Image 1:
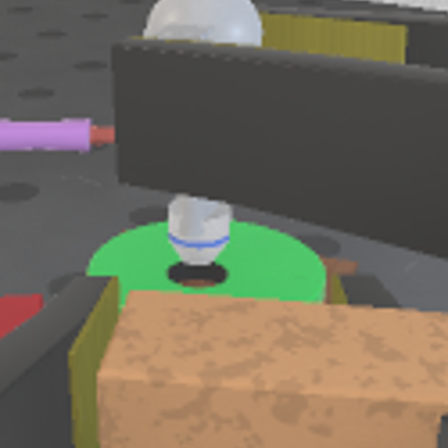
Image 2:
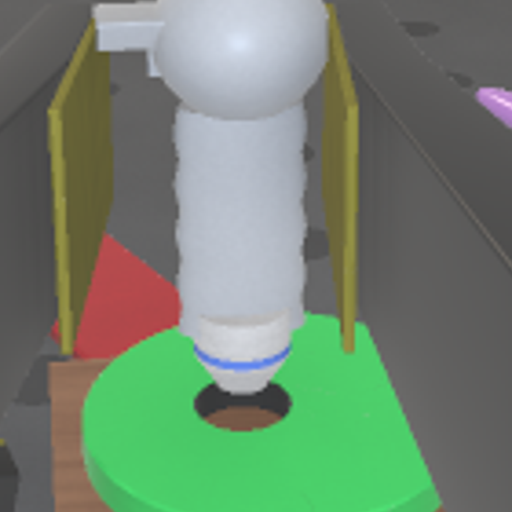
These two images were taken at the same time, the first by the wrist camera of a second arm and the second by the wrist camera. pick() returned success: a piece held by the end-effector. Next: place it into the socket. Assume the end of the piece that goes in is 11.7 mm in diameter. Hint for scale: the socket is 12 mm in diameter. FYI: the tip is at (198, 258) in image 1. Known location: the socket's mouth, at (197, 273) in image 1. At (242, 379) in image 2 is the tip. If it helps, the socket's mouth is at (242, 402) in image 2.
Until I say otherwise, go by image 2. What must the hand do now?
It's lined up and straight, so guide it straight in.
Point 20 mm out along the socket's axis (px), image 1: (199, 176)
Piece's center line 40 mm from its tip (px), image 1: (203, 54)
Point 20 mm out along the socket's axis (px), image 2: (241, 255)
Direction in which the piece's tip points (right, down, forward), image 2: [0.00, 0.94, 0.33]
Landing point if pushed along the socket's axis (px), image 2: (242, 403)
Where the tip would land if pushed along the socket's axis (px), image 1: (197, 273)
